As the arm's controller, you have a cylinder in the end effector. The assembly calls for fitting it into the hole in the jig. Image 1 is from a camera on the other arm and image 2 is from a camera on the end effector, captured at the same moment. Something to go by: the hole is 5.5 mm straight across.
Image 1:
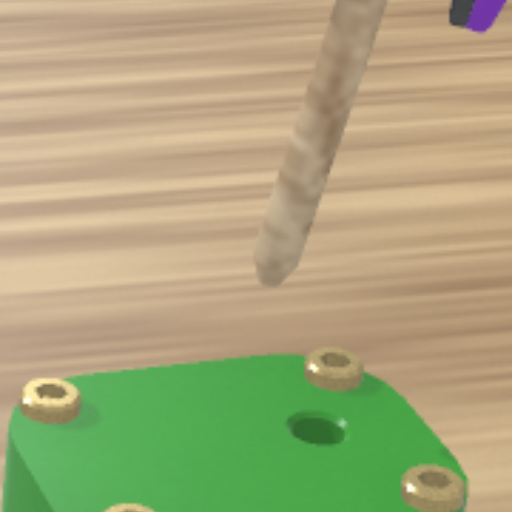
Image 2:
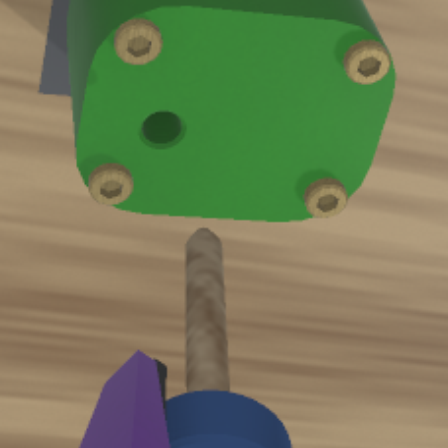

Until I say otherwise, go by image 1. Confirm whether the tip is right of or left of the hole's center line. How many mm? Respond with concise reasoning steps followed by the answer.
Tip at (267, 281), hole at (318, 427)
Gap along the axis ≈ 13.9 mm
Pushed straight in, it lands at (252, 403)
Its miss has a component of 69.3 px left
Scale that way ≈ 10.0 px/mm
Offset = 69.3 / 10.0 = 6.9 mm
Answer: Left, 6.9 mm
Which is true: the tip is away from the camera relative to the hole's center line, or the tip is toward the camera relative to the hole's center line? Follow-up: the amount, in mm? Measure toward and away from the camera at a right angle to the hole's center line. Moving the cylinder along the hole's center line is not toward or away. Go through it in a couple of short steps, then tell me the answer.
Image 1: tip at (267, 281), hole at (318, 427)
Image 2: tip at (203, 234), hole at (162, 129)
Let g be the gap along the axis, d the offset away from image 1's camera, and s the offset to the right in image 1
s ≈ -6.9 mm
In image 1 it looks 13.4 mm out along the axis: 0.86 g + 0.51 d + 0.01 s = 13.4
In image 2 it looks 2.7 mm across the axis (right is positive): -0.72 d - 0.69 s = 2.7
Solving: g = 14.0 mm, d = 2.9 mm
Answer: Away, 2.9 mm
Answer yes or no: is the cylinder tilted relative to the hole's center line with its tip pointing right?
No
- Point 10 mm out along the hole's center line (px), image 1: (331, 340)
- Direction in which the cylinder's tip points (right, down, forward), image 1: [-0.27, 0.87, 0.42]
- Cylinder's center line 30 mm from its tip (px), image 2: (208, 403)
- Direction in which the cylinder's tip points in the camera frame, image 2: [0.00, -0.39, 0.92]
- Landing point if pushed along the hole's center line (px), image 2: (189, 166)
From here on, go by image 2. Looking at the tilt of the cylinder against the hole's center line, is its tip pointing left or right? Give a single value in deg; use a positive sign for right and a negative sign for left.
6
